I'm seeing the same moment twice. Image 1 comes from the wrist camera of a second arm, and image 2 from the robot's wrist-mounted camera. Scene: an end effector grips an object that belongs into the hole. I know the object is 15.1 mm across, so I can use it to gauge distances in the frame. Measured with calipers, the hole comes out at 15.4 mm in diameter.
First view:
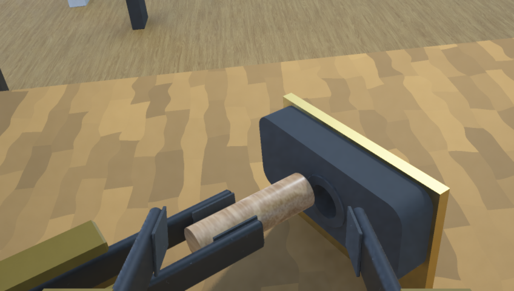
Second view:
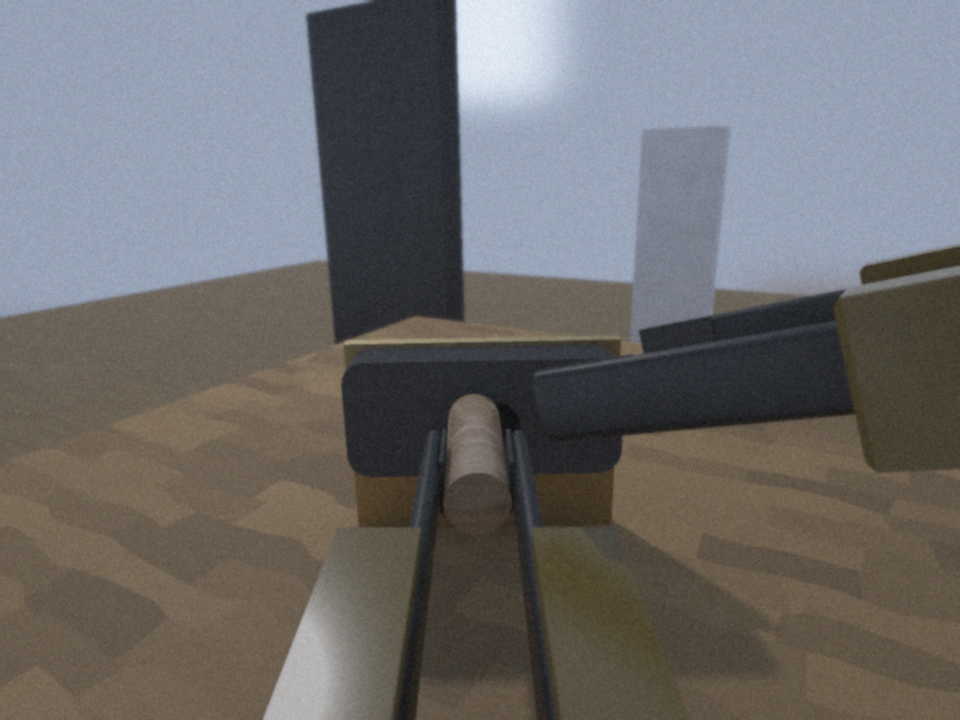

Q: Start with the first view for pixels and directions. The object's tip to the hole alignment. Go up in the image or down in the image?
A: down
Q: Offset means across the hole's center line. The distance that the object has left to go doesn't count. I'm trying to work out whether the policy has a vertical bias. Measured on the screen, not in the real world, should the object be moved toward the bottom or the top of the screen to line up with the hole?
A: Bottom
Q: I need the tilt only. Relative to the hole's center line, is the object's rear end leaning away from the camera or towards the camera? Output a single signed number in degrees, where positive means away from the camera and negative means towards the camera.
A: -1
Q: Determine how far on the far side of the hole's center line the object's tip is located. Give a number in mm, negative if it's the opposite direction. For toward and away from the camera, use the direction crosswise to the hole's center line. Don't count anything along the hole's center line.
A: +0.8
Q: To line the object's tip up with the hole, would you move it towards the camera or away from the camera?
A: towards
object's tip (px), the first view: [302, 189]
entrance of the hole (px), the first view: [323, 201]
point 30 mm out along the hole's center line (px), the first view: [263, 234]
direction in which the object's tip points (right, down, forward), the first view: [0.82, -0.37, 0.44]
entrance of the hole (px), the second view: [495, 425]
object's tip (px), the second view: [473, 417]
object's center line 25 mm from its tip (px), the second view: [475, 453]
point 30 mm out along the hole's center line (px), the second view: [499, 471]
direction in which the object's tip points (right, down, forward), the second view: [-0.02, -0.27, 0.96]
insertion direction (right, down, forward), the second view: [0.00, -0.29, 0.96]
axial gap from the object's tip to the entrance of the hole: 5.4 mm
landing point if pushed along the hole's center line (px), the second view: [473, 411]
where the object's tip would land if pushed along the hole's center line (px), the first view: [313, 184]
